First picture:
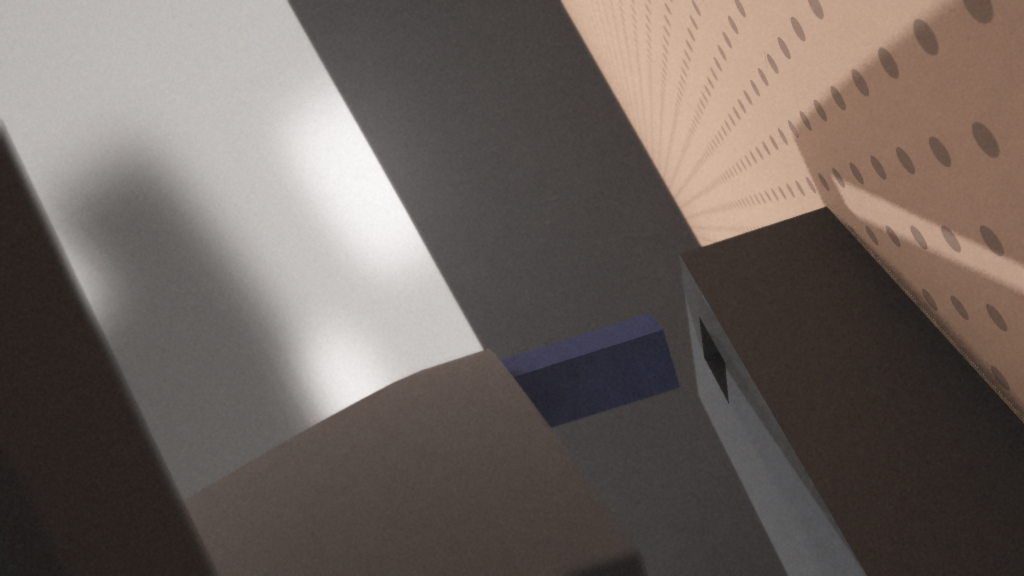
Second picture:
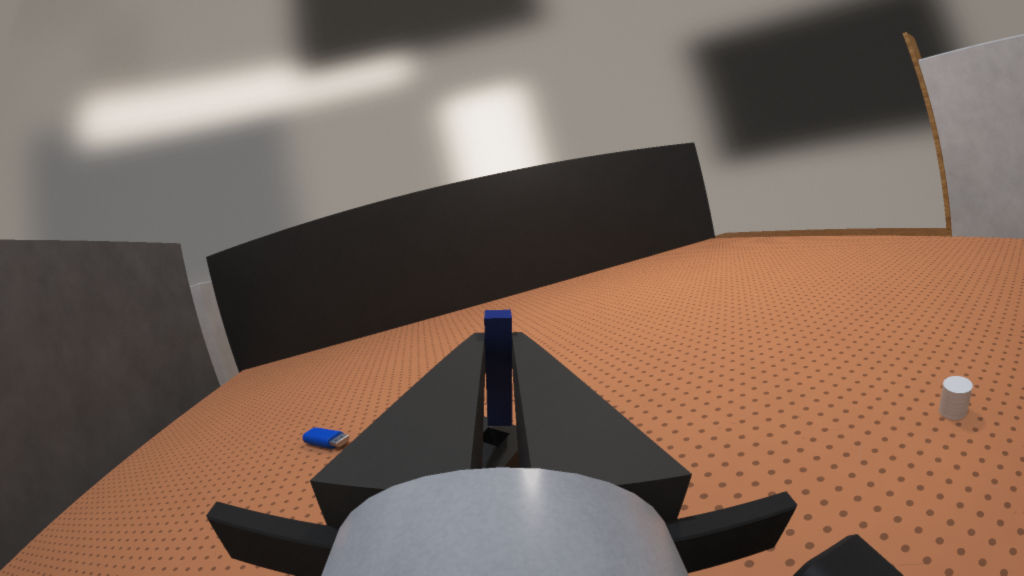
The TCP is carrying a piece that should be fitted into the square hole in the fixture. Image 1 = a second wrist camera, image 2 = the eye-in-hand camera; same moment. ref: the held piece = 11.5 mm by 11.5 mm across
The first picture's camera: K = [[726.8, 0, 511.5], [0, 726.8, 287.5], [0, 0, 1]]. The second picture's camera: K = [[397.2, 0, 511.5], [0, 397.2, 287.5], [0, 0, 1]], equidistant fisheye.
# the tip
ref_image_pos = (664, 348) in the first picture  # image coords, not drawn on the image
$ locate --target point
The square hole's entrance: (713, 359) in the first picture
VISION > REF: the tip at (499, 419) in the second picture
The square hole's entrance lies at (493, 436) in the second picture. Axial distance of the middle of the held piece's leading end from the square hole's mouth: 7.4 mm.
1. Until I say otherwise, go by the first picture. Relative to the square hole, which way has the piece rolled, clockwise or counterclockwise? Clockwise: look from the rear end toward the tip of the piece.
counterclockwise

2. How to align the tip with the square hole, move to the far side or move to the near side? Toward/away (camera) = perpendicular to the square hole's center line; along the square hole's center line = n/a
near side

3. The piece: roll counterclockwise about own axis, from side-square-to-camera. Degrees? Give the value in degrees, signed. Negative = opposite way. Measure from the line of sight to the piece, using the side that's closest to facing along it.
-20.9

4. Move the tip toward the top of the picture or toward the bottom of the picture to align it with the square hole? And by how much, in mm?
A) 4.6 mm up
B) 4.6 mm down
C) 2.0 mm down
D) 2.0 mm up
B

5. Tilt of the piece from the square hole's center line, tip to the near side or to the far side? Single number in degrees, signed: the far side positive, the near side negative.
-0.9
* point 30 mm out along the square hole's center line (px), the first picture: (556, 410)
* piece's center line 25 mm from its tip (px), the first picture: (536, 389)
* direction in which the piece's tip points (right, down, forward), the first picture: [0.95, -0.31, -0.05]
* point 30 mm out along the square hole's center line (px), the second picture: (491, 382)
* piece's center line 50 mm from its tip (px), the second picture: (498, 320)
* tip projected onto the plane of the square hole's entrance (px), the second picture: (500, 431)
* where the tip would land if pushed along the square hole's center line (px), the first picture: (702, 336)

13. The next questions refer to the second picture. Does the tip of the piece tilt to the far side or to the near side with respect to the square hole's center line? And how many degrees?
near side, 0.9 deg

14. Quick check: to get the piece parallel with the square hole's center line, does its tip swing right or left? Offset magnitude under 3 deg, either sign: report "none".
none

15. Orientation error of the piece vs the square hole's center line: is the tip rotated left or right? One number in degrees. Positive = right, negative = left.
0.1
